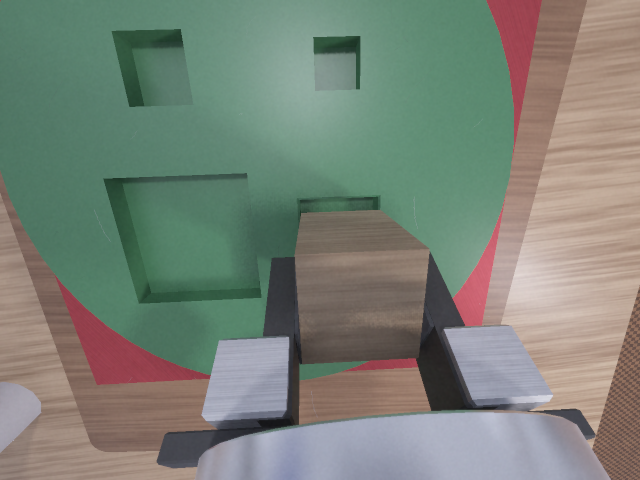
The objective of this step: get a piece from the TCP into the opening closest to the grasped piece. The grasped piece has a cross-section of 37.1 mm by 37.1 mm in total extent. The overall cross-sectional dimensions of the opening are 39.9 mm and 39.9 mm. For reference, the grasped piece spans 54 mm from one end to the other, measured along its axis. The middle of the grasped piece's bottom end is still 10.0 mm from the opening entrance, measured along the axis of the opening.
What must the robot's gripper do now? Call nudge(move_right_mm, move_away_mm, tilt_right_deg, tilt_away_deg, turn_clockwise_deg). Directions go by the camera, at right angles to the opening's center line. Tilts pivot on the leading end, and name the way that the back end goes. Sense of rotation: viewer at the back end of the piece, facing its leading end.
nudge(1.0, -2.8, 0, 0, 0)
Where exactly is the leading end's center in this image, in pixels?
(341, 248)
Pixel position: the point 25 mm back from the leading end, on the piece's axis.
(348, 269)
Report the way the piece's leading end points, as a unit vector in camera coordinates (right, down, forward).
[-0.03, -0.31, 0.95]
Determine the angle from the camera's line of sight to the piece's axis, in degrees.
21.0
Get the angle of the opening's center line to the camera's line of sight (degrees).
18.4
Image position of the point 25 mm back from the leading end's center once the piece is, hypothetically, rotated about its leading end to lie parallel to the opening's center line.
(348, 269)
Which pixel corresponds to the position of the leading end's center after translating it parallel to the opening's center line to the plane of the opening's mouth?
(339, 242)
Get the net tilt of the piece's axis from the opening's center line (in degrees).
0.0
